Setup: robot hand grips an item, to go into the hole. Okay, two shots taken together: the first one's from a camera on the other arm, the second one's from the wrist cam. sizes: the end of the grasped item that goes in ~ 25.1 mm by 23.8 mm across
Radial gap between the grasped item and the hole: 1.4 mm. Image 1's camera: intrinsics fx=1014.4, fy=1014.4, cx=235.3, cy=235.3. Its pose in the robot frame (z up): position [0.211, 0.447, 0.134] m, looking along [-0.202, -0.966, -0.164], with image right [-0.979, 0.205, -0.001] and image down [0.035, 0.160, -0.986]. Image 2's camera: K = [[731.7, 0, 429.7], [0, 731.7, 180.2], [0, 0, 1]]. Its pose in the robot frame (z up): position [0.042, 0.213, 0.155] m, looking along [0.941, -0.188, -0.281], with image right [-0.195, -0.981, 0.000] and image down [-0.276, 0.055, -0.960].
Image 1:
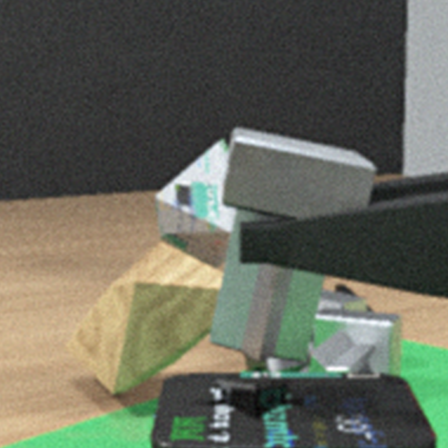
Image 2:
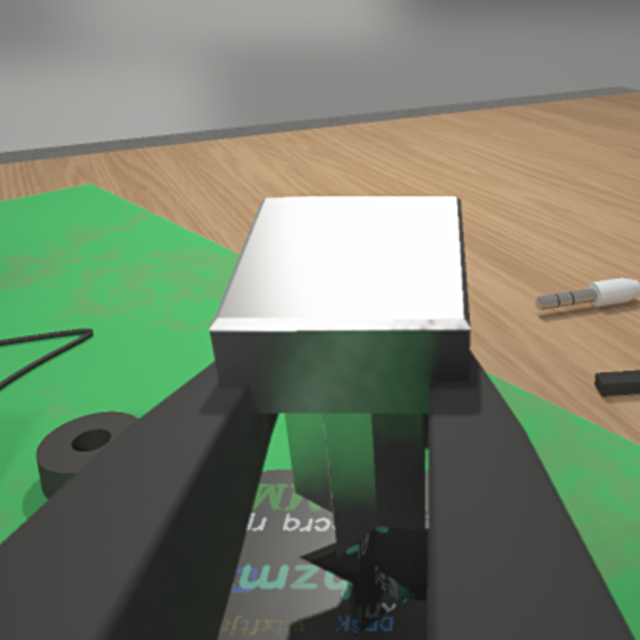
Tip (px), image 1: [256, 349]
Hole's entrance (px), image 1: [254, 396]
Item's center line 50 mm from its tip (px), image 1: [297, 157]
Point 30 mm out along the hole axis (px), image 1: [254, 284]
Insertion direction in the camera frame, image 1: [0.00, 0.99, 0.16]
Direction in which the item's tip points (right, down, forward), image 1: [-0.20, 0.97, 0.16]
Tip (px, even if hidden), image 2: [367, 495]
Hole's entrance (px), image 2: [393, 557]
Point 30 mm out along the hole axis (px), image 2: [391, 419]
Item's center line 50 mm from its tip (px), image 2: [352, 268]
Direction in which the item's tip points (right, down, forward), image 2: [0.00, 0.88, 0.47]
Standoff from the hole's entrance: 14.2 mm
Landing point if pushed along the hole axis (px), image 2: [369, 558]
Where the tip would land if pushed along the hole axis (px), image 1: [256, 402]

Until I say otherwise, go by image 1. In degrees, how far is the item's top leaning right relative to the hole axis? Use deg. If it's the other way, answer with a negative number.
+12

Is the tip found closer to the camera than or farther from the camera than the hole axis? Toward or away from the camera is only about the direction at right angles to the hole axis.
Closer

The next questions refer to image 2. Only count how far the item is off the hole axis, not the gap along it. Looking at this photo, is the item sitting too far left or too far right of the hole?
It's sitting too far left.

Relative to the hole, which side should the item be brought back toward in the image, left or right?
Right

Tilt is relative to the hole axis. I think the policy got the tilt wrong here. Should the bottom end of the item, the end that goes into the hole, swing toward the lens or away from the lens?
toward

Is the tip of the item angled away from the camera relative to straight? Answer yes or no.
yes
